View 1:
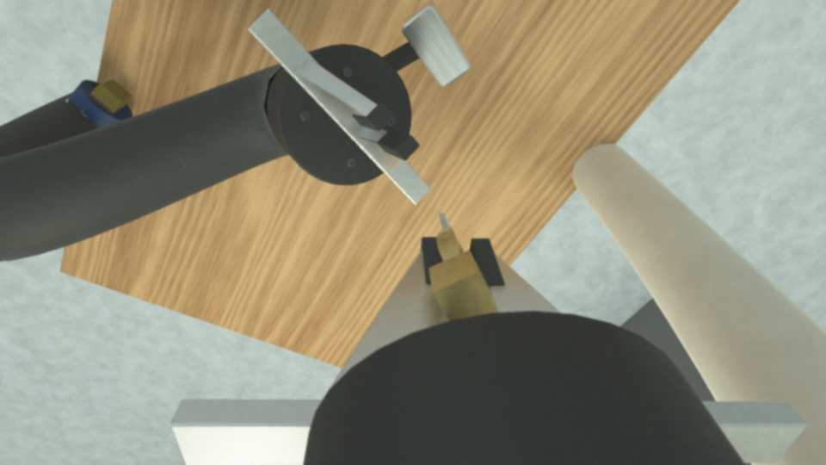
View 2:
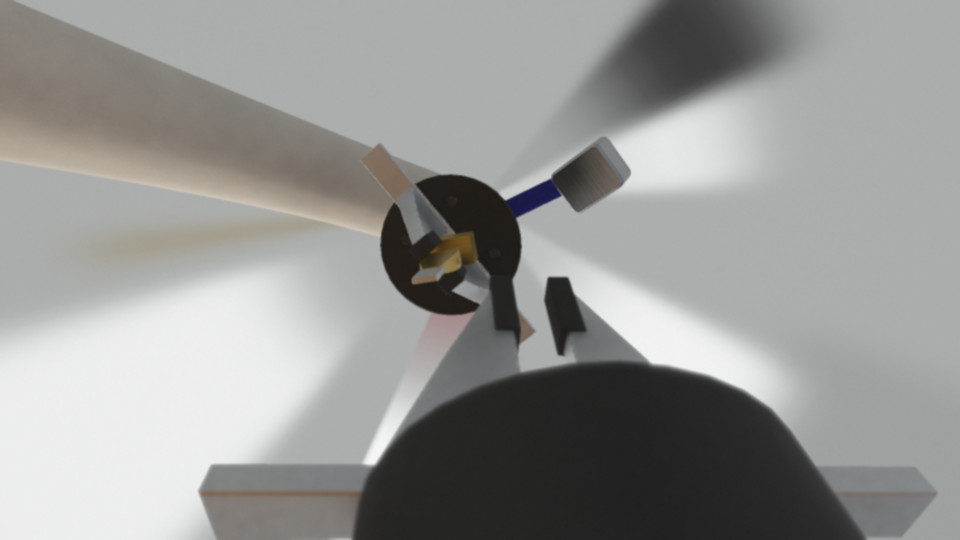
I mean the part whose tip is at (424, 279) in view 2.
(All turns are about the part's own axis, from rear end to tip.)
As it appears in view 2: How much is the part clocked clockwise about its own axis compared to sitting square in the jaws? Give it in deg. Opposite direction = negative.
29
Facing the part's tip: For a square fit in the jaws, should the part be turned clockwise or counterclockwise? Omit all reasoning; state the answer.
Counterclockwise
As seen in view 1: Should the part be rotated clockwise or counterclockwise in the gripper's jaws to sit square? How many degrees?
Clockwise, 29°
